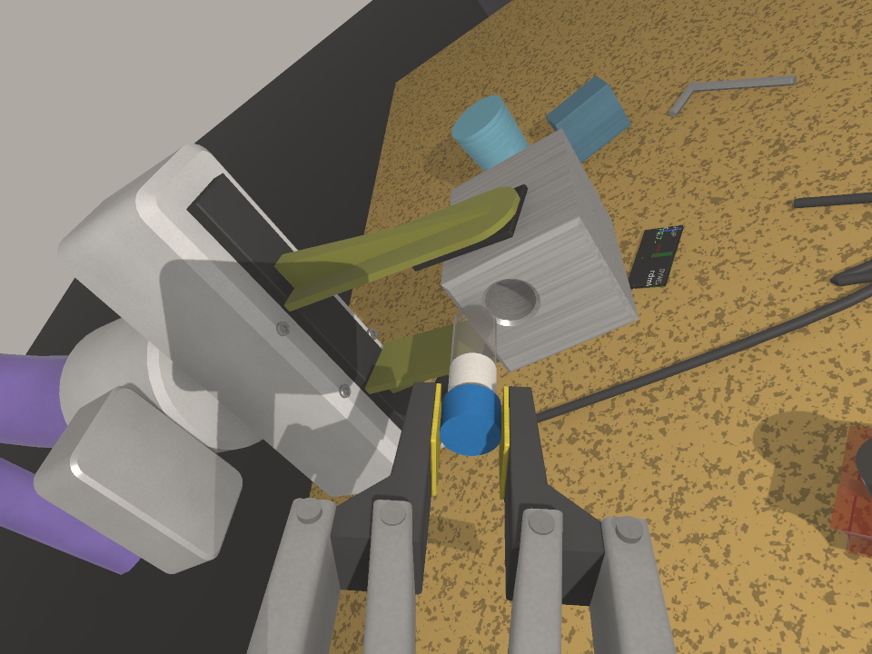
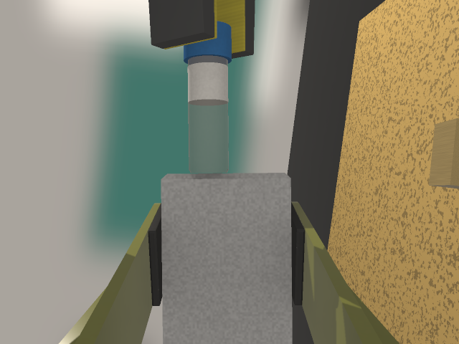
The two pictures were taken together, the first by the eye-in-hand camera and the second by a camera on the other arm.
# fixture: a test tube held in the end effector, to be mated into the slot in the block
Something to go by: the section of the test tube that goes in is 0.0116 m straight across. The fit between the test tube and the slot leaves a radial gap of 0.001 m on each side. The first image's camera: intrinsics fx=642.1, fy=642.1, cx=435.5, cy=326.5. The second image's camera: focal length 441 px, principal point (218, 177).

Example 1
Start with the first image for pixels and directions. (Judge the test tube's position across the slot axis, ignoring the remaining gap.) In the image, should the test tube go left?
No

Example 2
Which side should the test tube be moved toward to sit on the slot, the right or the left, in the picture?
right

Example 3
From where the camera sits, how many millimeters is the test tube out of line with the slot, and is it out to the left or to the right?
9.6 mm, to the left

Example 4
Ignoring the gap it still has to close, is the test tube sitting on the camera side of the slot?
No

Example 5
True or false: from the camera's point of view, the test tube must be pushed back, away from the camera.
False
